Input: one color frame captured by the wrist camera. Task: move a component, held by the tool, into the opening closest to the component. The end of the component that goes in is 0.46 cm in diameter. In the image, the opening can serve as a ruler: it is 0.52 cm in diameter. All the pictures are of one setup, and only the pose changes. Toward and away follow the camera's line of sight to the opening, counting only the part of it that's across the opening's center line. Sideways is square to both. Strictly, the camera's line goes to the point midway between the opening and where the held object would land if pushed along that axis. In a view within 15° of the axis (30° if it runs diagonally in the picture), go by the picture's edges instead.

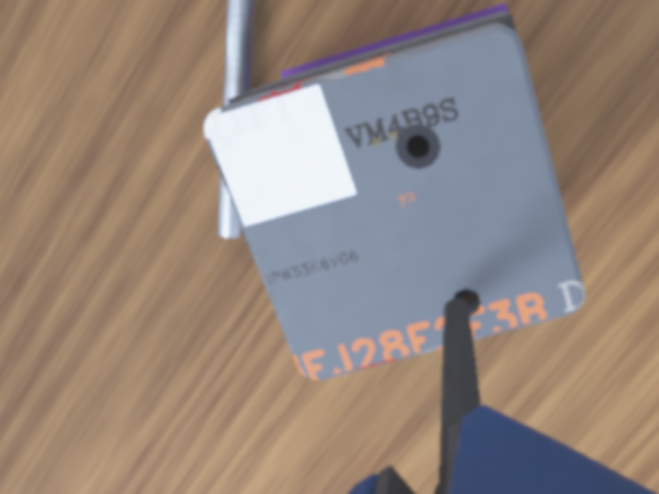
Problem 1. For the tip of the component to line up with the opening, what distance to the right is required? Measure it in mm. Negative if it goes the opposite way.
1.7
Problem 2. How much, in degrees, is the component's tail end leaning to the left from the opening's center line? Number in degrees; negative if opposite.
-3
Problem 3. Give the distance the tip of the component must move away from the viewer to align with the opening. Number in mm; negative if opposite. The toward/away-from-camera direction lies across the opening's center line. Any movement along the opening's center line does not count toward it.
0.3
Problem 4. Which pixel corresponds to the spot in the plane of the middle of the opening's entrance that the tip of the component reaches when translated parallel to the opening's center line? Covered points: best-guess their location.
(456, 300)
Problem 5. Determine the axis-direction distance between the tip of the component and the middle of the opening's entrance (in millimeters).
3.7 mm

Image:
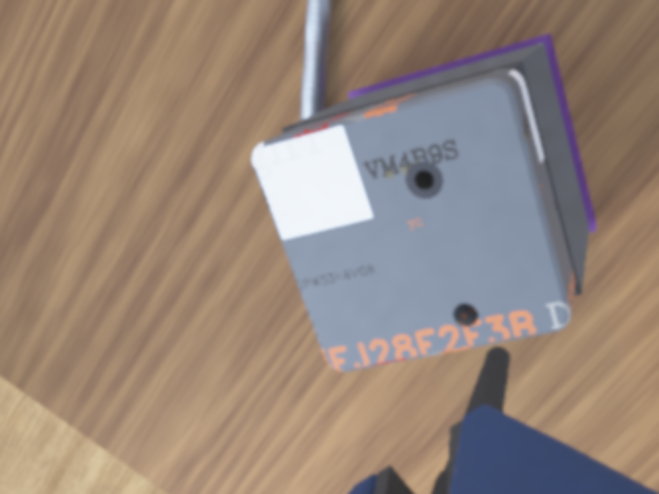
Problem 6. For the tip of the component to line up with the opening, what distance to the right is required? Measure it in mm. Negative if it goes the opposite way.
-8.8
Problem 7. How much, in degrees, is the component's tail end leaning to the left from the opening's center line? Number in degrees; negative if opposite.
-1
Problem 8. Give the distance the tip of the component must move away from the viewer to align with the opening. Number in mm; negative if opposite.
4.1
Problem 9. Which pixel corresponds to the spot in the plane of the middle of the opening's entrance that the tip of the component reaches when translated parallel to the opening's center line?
(512, 313)
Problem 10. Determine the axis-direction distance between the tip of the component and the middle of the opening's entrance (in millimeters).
20.3 mm

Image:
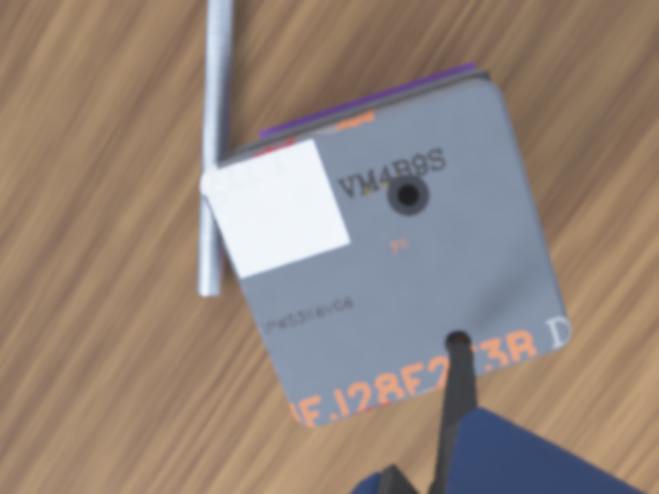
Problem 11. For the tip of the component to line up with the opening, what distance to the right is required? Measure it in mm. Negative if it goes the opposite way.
-0.2
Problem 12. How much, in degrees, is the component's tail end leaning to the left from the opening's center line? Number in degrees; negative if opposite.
5
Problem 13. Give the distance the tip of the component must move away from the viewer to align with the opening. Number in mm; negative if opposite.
-0.2
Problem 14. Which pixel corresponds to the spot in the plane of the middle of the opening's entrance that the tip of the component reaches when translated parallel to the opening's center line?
(459, 344)
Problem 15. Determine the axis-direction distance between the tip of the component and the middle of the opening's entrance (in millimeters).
5.1 mm

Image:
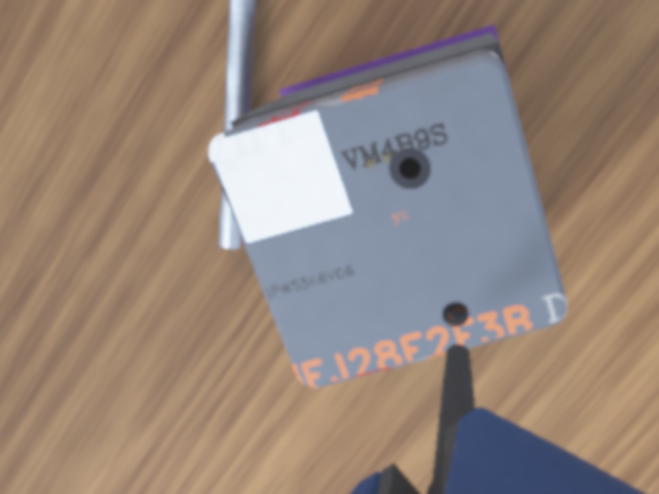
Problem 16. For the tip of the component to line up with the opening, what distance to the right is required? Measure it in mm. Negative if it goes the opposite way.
-0.6
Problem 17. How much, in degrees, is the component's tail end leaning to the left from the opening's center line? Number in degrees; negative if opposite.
0
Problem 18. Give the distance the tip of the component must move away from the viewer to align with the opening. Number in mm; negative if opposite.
-3.8
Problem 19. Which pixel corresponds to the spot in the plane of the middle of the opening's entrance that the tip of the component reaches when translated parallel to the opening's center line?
(458, 333)
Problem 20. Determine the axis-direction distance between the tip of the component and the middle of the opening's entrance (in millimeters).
10.1 mm

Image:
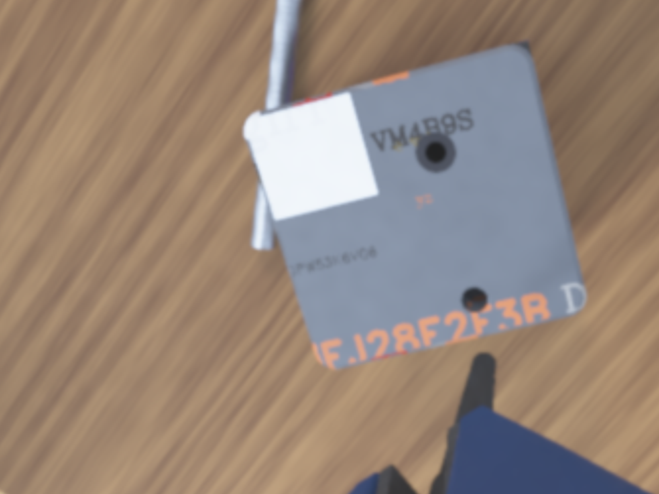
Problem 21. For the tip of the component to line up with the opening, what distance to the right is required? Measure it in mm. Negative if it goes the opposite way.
-3.1
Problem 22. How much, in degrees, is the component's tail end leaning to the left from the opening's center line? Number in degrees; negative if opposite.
2
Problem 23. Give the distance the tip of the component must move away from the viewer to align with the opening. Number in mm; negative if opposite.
-7.9
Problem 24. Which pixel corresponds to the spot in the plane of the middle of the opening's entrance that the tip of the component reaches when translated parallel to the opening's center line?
(486, 340)
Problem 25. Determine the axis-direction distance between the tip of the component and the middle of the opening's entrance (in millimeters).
12.4 mm

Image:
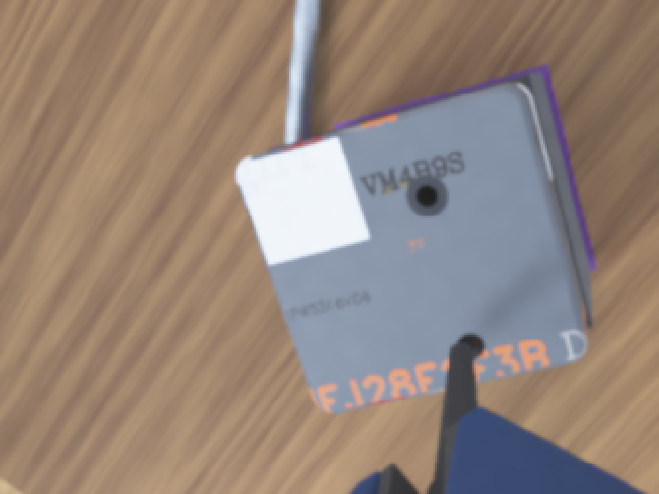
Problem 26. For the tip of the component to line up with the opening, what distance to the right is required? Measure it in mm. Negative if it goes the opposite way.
1.2
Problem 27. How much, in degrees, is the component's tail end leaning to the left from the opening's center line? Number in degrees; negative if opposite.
-8
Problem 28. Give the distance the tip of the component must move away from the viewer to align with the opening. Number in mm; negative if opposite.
0.2
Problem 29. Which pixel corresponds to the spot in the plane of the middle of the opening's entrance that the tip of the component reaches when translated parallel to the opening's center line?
(465, 343)
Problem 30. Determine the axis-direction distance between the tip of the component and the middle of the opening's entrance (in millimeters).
5.4 mm
